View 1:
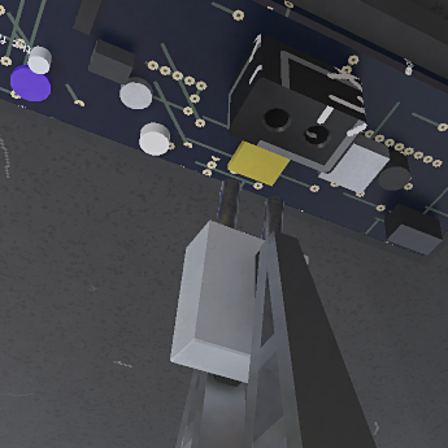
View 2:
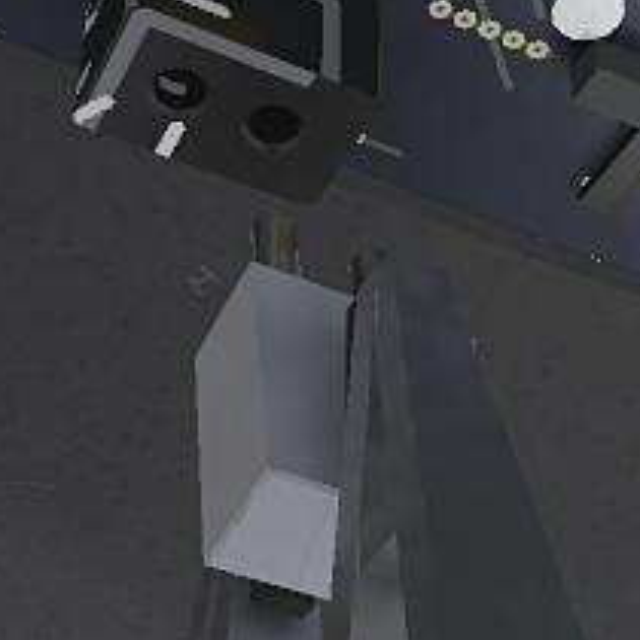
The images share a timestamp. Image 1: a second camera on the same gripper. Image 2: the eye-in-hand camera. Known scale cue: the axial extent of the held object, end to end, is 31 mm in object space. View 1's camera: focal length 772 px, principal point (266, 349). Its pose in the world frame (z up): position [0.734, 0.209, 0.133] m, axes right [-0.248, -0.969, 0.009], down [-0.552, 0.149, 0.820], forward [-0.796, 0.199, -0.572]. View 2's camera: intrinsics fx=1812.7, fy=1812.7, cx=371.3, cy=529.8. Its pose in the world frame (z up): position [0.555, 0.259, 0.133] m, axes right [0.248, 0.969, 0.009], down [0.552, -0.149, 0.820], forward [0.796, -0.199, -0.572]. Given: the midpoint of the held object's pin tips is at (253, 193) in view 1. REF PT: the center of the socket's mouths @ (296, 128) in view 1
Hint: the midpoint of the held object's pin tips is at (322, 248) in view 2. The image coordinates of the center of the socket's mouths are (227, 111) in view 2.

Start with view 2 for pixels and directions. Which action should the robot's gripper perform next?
Tilt the held object's tail end 4 deg to the left and 9 deg away from the viewer, pivoting on its leading end. Move the held object 7.5 mm to the left and 1.1 mm away from the viewer. Then guide it straight in.
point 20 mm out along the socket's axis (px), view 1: (300, 211)
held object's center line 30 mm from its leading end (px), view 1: (236, 359)
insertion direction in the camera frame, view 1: [-0.01, -0.82, 0.57]
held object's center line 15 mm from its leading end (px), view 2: (339, 383)
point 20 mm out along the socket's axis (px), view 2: (217, 302)
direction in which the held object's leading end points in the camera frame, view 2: [-0.09, -0.72, 0.69]
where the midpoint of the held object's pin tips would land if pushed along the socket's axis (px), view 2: (323, 105)
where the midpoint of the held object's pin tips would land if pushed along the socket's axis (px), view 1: (253, 131)

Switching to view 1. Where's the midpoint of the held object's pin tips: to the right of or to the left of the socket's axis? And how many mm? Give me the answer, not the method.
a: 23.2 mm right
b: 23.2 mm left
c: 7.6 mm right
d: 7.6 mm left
d

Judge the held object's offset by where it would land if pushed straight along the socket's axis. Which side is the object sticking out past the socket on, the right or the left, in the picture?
left
